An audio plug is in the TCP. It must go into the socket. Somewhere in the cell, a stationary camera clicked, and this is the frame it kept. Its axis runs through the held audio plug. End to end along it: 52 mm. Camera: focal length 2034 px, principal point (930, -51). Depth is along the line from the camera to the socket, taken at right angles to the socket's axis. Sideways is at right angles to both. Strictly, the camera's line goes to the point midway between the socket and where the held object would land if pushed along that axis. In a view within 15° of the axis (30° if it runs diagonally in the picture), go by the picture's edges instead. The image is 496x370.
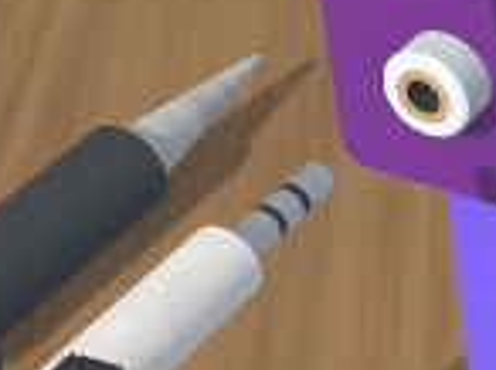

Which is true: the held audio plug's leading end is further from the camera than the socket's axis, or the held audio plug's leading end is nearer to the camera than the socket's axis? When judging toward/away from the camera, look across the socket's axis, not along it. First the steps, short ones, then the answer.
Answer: Leading end at (322, 173), socket at (423, 97)
Gap along the axis ≈ 17.0 mm
Pushed straight in, it lands at (424, 80)
Its miss has a component of 12.2 px nearer to the camera
Scale that way ≈ 6.52 px/mm
Offset = 12.2 / 6.52 = 1.9 mm
Final answer: nearer
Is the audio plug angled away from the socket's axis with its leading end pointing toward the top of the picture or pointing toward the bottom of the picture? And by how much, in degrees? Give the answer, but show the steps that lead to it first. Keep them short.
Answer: Leading end at (322, 173)
20 mm back along its center line: (183, 301)
If it were straight, that would be at (183, 301)
The difference has a component of 0.0 px toward the bottom of the picture
At about 11.49 px/mm, that's 0.0 / 11.49 = 0.0 mm
Its rear end leans asin(0.0 / 20) = 0° that way
Final answer: 0°
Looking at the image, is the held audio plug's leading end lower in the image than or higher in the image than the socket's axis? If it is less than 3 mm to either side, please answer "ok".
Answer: ok
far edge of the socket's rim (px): (413, 105)
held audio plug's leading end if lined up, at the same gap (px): (322, 190)
